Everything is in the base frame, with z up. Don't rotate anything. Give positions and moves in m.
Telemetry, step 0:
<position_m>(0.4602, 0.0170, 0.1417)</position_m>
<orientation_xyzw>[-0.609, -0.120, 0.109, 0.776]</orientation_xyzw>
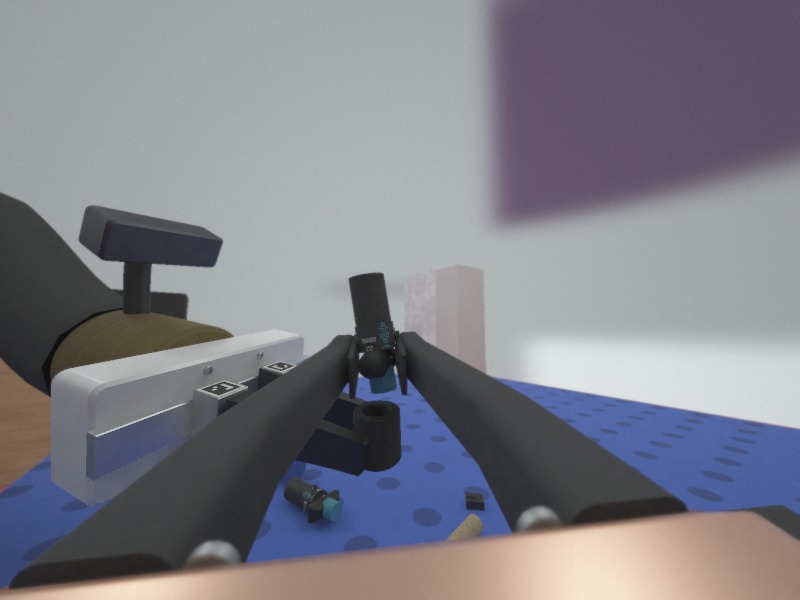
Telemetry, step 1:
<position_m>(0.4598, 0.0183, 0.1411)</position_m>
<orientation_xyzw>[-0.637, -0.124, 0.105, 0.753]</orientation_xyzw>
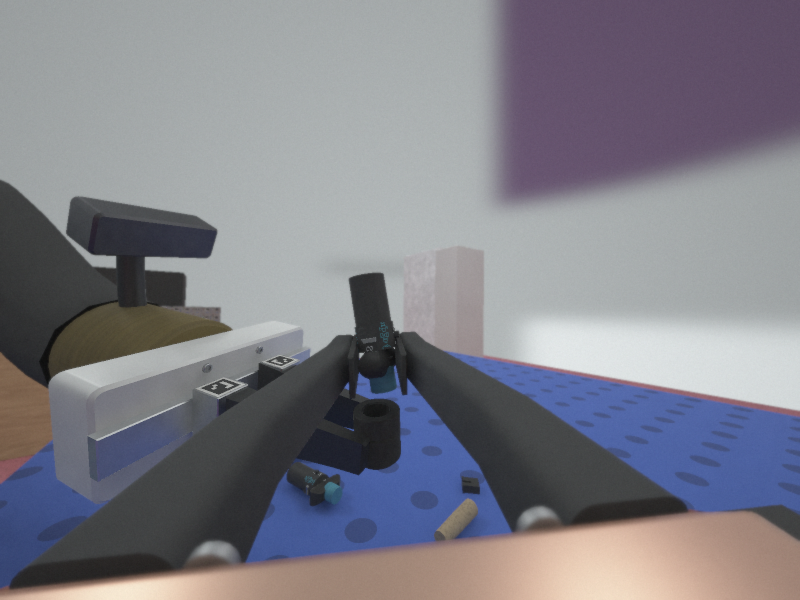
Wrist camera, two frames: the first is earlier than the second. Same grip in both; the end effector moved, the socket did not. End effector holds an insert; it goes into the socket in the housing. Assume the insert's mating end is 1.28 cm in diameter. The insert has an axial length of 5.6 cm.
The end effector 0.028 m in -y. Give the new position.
(0.4598, -0.0097, 0.1411)
